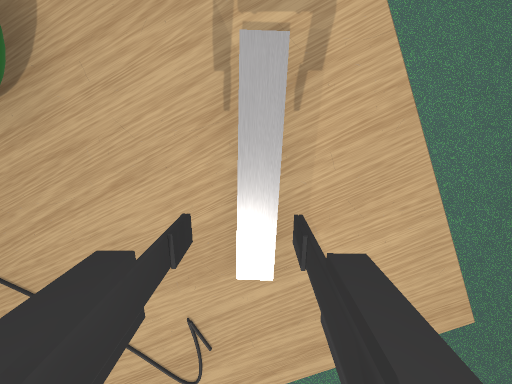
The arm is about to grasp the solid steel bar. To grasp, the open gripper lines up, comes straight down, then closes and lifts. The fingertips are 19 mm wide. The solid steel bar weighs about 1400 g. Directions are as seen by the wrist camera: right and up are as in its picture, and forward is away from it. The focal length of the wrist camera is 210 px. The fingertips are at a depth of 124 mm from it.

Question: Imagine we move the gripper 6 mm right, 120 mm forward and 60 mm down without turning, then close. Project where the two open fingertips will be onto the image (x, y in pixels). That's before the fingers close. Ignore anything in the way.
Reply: [228, 262] and [280, 262]

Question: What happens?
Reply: It swings in the fingers, since they grip too far from its center of mass.
